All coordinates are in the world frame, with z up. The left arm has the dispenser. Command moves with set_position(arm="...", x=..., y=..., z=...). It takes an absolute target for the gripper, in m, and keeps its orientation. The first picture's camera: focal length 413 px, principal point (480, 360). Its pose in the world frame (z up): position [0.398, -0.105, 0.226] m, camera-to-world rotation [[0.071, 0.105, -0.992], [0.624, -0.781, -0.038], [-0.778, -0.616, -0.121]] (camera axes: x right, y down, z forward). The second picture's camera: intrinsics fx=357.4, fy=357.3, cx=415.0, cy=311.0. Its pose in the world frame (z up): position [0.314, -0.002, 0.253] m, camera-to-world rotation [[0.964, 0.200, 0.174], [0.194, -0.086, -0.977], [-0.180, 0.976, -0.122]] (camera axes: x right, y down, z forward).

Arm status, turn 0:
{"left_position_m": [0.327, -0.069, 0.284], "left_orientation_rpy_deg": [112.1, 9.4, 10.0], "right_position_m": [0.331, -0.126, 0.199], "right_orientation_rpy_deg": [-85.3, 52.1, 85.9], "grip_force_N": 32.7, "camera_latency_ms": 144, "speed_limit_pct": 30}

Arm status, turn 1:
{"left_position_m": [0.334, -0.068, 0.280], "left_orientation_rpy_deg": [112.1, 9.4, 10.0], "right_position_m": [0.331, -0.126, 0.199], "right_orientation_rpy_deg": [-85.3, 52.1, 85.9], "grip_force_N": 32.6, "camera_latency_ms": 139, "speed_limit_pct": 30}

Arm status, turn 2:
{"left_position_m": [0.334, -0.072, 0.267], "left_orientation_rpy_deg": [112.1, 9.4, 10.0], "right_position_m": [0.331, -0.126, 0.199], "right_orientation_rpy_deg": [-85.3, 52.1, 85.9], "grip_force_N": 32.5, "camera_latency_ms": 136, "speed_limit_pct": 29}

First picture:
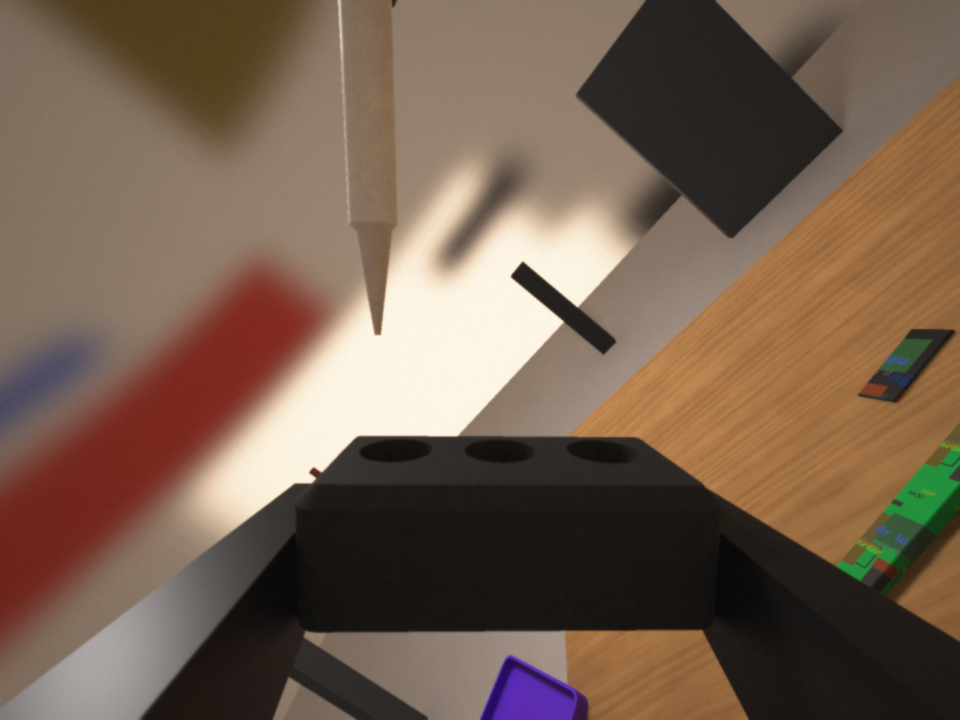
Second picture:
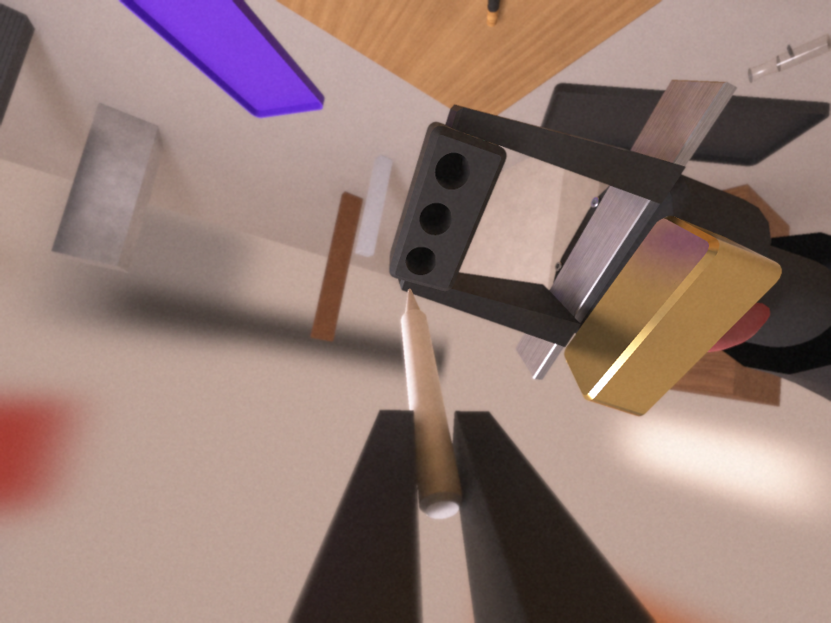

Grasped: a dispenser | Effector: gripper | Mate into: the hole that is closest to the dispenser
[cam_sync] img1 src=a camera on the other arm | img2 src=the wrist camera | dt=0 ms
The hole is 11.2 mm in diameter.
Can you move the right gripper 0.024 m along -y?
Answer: set_position(arm="right", x=0.331, y=-0.150, z=0.199)

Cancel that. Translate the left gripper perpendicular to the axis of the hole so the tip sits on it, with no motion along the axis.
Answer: set_position(arm="left", x=0.338, y=-0.070, z=0.264)
